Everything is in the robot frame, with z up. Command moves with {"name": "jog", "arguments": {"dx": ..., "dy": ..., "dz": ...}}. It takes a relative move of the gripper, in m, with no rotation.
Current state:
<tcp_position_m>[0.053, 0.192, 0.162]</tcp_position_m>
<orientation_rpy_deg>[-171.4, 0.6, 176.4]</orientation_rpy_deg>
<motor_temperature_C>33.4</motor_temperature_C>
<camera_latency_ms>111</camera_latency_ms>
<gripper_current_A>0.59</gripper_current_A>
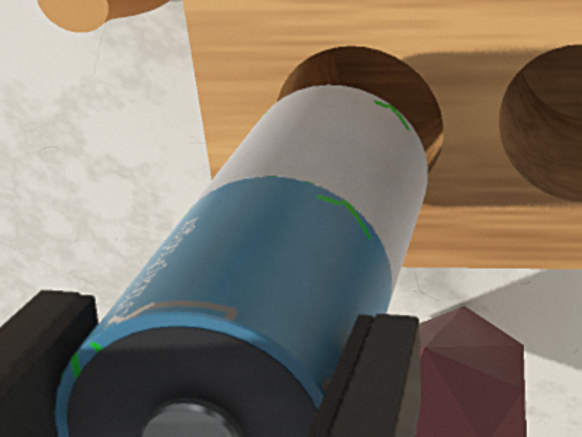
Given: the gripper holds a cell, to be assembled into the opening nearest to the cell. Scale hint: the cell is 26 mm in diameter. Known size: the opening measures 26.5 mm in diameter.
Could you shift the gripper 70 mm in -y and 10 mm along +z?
{"name": "jog", "arguments": {"dx": 0.000, "dy": -0.070, "dz": 0.010}}
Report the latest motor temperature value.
33.4 C
